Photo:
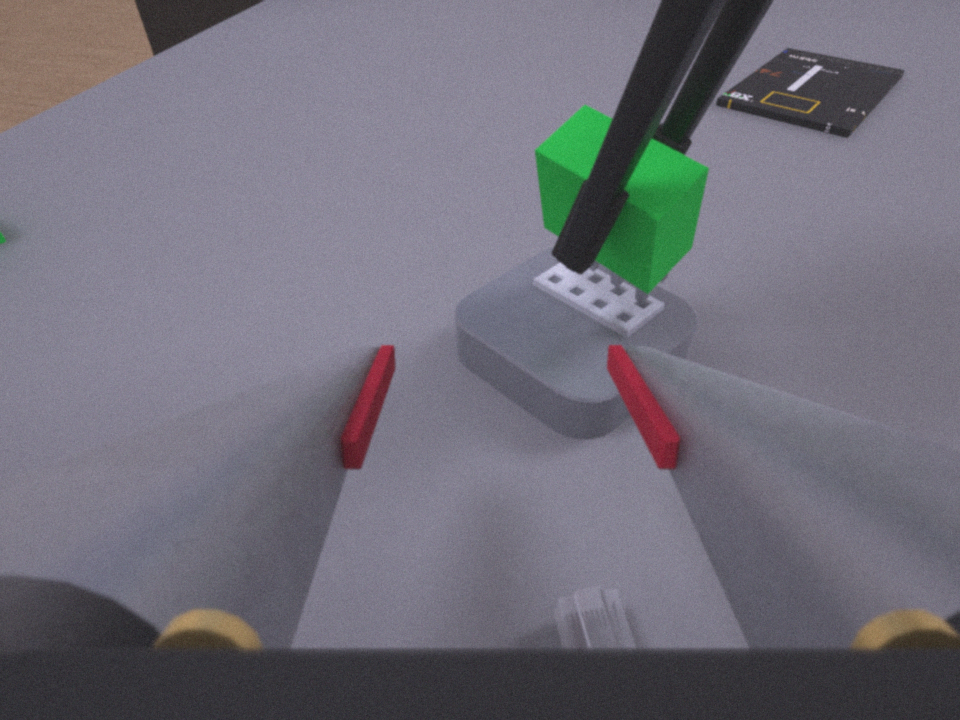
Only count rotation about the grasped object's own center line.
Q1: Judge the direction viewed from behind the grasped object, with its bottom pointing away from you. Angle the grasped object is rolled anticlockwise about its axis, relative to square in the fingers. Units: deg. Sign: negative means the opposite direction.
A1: -8
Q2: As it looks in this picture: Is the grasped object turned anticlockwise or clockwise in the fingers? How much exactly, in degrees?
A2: 8° clockwise
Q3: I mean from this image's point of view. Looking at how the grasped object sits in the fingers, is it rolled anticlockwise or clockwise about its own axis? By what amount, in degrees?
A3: 8° clockwise
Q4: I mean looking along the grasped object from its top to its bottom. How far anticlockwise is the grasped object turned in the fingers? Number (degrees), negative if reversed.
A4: -8
